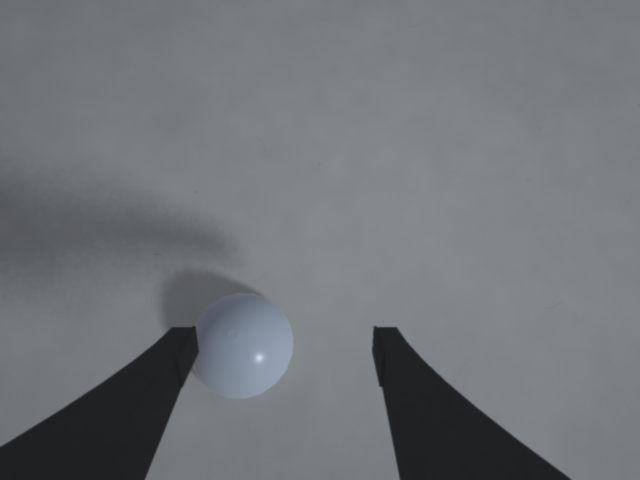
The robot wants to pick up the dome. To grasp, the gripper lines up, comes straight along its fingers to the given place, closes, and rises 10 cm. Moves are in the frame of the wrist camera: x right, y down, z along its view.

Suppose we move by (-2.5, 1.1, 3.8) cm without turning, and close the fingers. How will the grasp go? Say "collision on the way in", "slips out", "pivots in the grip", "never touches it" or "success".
success

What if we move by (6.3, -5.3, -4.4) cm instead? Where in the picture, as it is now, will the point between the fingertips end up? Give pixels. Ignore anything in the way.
(562, 143)

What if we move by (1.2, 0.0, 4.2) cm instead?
(321, 314)
